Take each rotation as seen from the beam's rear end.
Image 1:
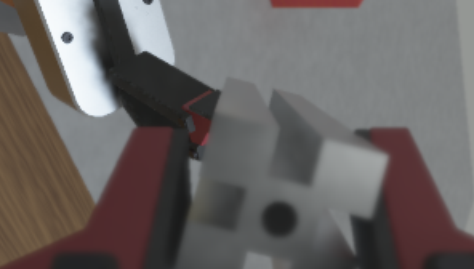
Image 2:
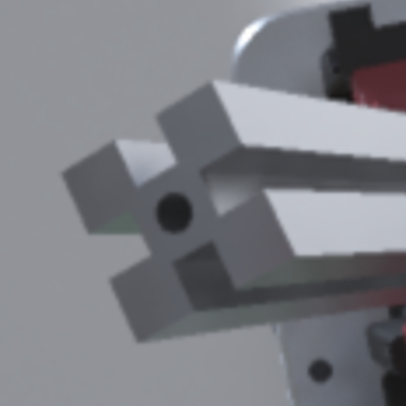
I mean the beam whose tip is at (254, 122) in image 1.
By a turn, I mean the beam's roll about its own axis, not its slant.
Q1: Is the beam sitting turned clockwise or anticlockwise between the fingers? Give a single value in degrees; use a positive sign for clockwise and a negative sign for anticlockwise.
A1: 14

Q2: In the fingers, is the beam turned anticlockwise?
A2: no
